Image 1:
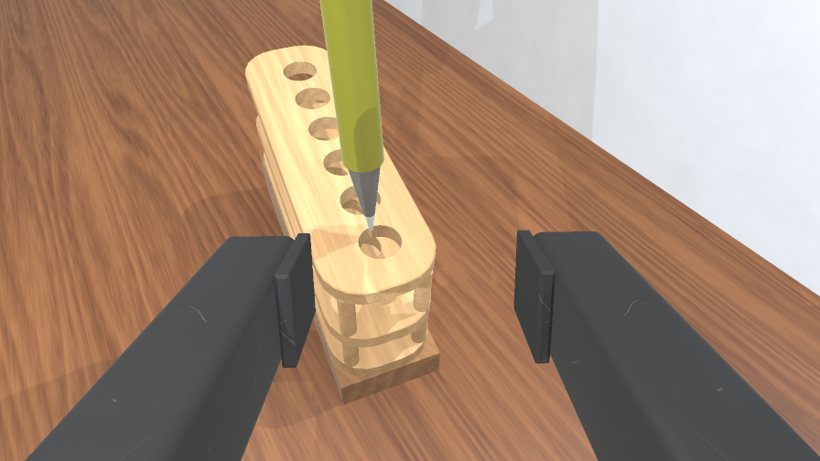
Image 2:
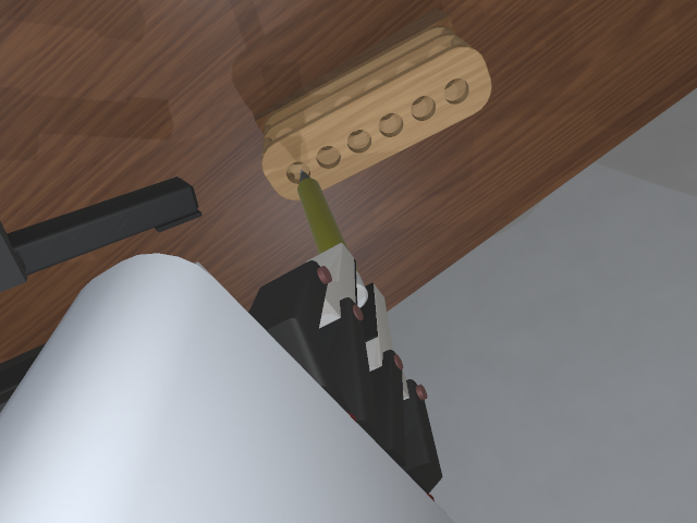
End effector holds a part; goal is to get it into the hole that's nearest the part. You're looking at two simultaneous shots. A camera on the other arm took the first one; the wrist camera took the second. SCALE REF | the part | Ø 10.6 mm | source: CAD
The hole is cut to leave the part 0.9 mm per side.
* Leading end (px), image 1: (371, 229)
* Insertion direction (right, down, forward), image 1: [-0.04, 0.65, 0.76]

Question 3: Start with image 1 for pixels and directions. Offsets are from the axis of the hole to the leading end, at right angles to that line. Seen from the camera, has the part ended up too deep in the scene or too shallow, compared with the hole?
Too deep

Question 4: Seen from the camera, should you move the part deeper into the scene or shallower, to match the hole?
Shallower
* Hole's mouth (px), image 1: (380, 241)
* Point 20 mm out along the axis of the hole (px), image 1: (379, 193)
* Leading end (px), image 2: (301, 170)
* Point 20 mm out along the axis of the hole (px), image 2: (299, 191)
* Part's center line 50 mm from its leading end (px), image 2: (317, 212)
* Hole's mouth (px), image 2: (298, 173)
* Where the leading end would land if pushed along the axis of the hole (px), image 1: (371, 236)

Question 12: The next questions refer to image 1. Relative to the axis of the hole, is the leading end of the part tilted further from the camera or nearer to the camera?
Nearer

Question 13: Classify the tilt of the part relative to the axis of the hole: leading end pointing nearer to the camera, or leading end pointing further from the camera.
Nearer

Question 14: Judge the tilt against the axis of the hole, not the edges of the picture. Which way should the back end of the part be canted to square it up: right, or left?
It should be canted right.

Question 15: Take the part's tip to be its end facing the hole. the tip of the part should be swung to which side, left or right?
left
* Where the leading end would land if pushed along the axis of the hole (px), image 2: (301, 167)
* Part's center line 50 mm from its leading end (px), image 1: (353, 66)
